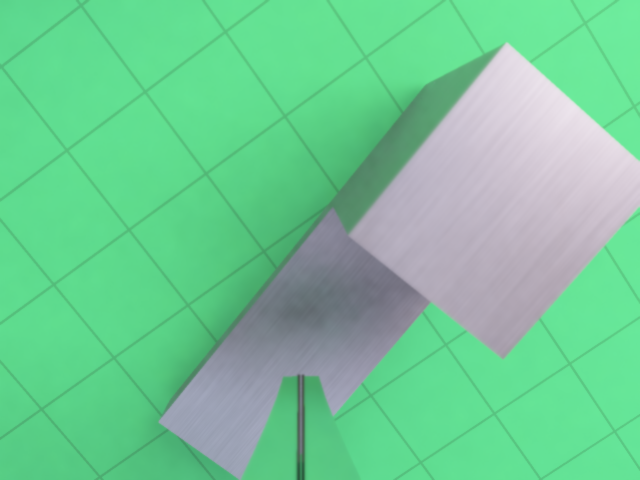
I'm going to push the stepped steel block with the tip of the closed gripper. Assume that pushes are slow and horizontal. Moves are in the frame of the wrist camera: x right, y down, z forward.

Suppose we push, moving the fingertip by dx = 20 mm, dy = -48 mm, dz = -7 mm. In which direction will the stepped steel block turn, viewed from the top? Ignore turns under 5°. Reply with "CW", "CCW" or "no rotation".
CW

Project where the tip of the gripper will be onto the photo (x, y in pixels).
[389, 186]

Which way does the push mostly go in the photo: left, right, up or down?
up

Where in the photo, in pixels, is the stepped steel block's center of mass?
[403, 245]

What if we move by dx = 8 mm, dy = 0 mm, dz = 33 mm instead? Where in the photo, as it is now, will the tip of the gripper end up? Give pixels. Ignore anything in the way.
[330, 361]

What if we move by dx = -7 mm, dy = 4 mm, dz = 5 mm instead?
[271, 402]

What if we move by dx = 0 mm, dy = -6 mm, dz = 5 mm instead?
[301, 360]
